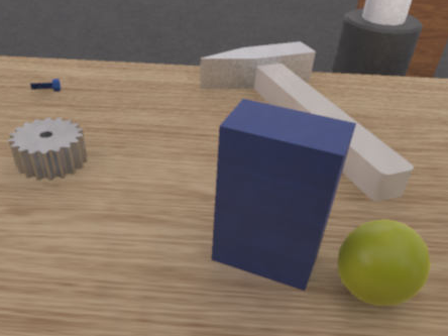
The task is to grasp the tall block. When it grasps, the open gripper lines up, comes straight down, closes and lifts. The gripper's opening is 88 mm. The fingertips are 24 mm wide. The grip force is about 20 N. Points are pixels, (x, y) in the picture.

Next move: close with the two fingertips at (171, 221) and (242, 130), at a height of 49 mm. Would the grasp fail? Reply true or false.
false
